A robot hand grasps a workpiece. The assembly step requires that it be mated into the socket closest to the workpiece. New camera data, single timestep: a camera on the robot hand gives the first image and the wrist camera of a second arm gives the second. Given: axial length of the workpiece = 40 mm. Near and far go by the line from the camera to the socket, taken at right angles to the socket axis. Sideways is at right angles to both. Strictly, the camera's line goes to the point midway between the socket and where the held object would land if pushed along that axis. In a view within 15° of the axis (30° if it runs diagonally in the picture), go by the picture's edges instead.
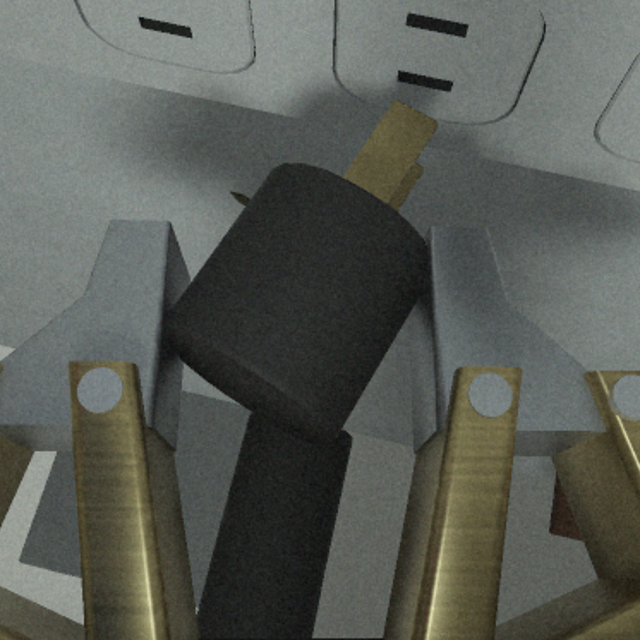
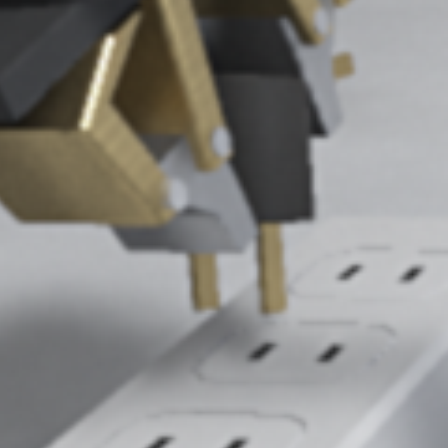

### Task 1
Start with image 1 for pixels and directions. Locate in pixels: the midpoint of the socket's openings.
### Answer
[430, 54]
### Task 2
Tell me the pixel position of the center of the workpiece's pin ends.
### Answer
[410, 136]
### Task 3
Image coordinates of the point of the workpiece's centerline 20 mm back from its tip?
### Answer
[333, 254]
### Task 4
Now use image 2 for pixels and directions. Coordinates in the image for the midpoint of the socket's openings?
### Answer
[296, 352]
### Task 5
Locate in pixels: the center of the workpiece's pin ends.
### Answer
[240, 311]
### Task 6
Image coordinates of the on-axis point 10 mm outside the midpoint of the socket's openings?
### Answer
[282, 299]
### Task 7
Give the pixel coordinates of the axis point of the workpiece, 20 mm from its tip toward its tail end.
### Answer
[231, 195]
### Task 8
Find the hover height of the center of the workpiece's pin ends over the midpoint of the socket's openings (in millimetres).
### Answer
7.4 mm
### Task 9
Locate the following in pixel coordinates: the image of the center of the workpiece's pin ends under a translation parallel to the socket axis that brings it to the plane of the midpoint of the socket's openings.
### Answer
[251, 350]
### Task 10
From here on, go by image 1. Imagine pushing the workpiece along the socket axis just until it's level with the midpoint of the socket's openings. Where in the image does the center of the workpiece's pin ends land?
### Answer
[421, 89]
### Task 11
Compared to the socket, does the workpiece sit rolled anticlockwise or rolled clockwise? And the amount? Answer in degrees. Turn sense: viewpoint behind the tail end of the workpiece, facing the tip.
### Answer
clockwise, 2°
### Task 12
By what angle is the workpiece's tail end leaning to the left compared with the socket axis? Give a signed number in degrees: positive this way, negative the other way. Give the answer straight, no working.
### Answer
18
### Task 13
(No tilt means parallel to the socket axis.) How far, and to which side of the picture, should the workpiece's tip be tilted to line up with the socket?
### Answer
18° to the left
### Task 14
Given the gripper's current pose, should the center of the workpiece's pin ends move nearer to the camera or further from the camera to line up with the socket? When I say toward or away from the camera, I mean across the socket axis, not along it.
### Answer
nearer
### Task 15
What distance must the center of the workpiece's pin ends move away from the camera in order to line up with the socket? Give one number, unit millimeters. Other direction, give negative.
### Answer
-8.6
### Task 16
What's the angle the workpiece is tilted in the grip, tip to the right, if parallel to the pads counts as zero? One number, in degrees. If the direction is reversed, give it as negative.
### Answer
31
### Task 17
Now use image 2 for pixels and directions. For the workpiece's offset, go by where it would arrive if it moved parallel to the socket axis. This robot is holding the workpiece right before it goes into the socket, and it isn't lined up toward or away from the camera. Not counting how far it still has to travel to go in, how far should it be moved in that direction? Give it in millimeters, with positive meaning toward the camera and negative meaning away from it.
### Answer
+4.7 mm
